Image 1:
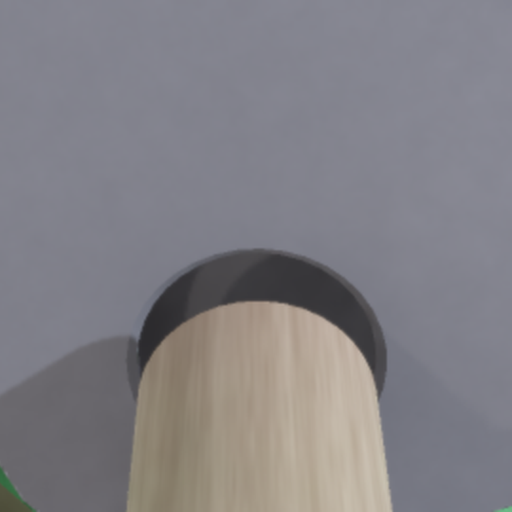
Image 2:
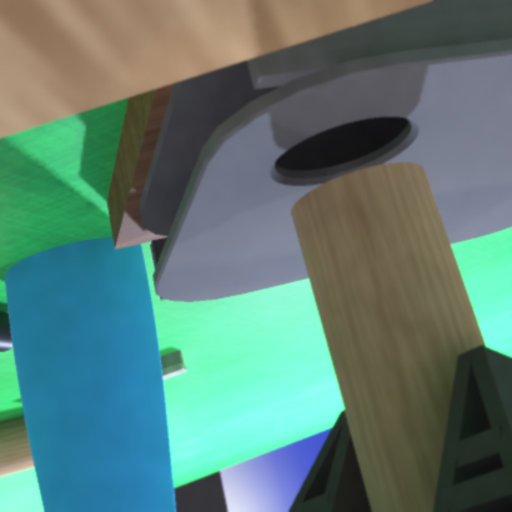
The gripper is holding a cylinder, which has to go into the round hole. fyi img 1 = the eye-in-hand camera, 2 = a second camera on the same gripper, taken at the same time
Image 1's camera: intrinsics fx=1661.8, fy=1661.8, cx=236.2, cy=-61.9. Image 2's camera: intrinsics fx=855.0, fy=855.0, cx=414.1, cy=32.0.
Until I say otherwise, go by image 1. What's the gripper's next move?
It's lined up and straight, so slide it straight in.

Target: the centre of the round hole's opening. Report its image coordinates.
[256, 364]

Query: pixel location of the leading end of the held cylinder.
[257, 406]

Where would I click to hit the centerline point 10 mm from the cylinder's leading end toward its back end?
[258, 489]

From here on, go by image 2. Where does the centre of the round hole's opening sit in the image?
[345, 153]

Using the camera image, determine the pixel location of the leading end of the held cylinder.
[358, 192]

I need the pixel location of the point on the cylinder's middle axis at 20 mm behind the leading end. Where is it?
[406, 344]

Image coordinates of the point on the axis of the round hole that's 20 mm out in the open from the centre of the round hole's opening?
[391, 298]

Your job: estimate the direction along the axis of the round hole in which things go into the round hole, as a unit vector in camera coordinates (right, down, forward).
[-0.32, -0.84, 0.43]

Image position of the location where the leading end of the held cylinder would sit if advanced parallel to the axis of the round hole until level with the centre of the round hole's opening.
[346, 152]

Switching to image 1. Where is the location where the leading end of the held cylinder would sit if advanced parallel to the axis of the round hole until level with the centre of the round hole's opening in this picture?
[256, 363]
